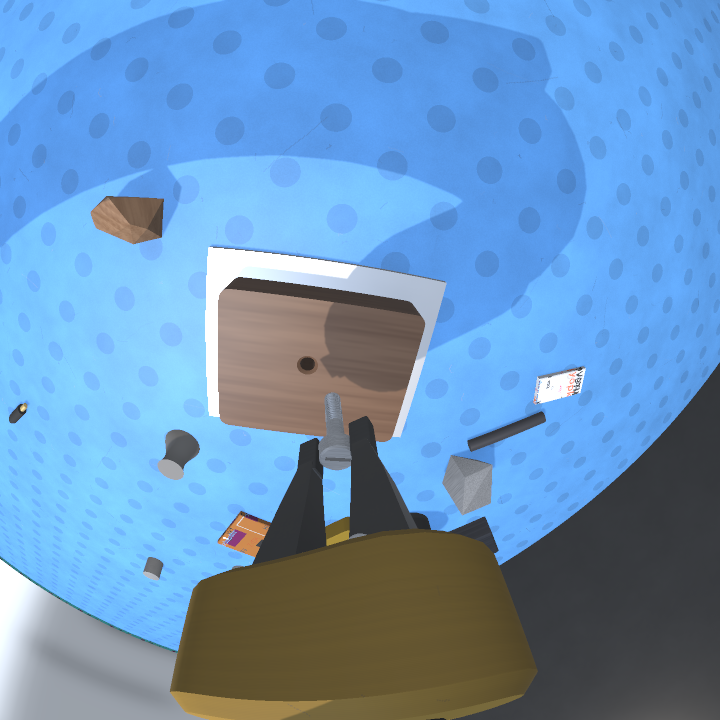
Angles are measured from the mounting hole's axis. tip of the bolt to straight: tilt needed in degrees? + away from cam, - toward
+3.6°
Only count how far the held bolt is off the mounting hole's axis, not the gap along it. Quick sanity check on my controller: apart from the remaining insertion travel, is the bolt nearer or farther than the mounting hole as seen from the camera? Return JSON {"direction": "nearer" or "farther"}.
{"direction": "farther"}
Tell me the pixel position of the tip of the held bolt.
[332, 398]
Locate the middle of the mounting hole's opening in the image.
[307, 365]
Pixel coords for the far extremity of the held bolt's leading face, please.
[331, 404]
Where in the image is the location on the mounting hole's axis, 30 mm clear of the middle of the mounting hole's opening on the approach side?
[304, 395]
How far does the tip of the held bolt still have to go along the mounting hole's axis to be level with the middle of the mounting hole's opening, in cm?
2.52 cm
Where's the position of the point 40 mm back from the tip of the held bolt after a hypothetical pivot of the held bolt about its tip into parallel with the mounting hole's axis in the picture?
[334, 454]
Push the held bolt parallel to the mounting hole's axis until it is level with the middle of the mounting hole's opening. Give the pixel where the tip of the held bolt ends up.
[331, 373]
